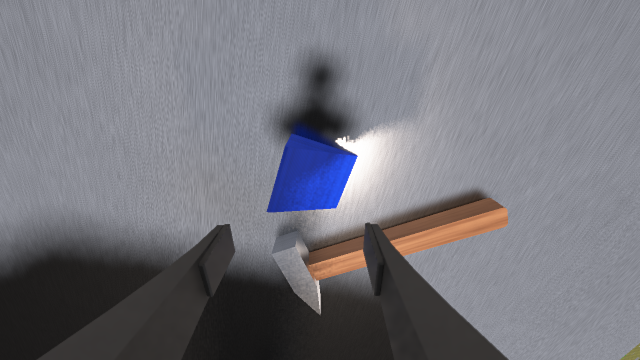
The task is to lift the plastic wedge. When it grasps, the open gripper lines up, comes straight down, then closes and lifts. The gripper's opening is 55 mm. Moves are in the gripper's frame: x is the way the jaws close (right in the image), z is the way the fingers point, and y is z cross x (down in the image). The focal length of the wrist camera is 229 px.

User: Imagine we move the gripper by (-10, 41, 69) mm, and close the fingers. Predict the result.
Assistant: The fingers miss it, and close on air.

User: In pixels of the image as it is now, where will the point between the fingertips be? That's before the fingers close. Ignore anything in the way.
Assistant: (295, 224)

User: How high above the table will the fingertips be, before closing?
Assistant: 21 mm
